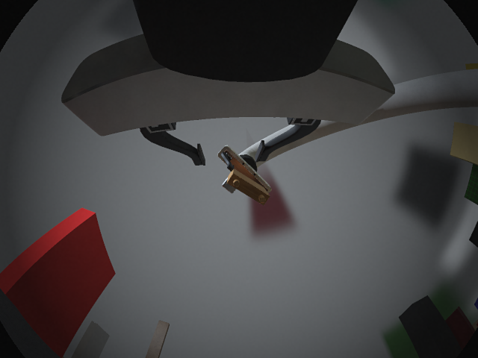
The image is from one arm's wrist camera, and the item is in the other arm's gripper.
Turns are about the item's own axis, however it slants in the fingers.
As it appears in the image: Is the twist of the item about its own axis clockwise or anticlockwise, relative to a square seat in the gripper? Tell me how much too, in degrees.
11° anticlockwise
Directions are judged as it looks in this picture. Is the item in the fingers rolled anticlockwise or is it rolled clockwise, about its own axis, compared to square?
anticlockwise
